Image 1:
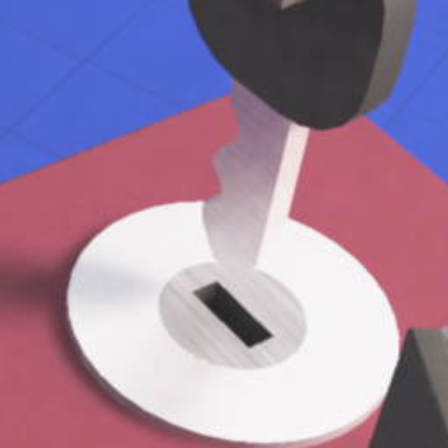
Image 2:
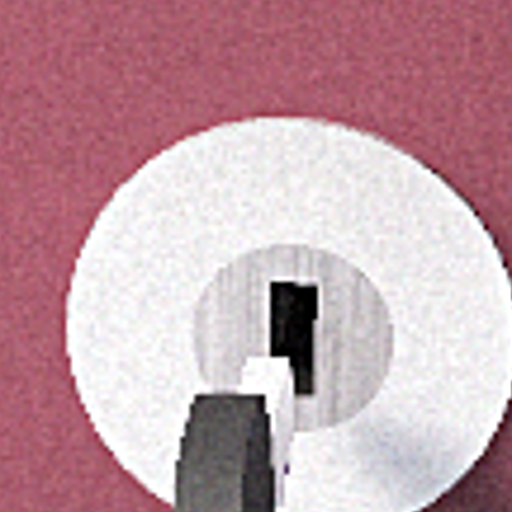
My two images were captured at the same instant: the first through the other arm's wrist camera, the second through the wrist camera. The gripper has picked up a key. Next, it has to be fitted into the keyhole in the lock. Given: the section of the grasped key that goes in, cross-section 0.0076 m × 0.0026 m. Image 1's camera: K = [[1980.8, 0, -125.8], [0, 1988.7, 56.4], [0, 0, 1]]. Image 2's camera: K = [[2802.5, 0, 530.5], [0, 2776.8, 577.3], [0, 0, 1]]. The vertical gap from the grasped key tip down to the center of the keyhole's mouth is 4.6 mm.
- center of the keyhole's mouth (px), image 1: x=232, y=314
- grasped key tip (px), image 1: x=231, y=259
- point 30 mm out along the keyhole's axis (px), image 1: x=293, y=57
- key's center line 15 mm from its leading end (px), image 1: x=260, y=134
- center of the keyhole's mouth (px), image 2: x=292, y=339
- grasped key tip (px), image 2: x=273, y=395
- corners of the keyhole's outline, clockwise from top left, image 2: x=270, y=281, x=317, y=283, x=314, y=396, x=268, y=394
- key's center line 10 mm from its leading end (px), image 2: x=260, y=452
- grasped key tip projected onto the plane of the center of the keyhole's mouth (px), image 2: x=279, y=370
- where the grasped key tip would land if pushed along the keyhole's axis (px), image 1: x=223, y=295

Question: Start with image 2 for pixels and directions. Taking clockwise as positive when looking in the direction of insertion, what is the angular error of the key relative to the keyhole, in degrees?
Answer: -3.3°

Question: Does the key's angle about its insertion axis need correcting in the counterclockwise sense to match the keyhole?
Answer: No.

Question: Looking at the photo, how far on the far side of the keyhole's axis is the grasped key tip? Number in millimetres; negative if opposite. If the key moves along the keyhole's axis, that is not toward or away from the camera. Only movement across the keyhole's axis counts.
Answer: 2.4

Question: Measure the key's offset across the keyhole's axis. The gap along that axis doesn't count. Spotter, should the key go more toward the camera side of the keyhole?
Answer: Yes

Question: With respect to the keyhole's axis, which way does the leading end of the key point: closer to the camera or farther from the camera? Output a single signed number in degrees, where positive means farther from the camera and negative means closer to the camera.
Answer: 0.0

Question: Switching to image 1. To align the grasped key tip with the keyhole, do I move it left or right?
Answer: right

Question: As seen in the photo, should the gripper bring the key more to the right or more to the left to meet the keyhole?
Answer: It should bring it more to the right.
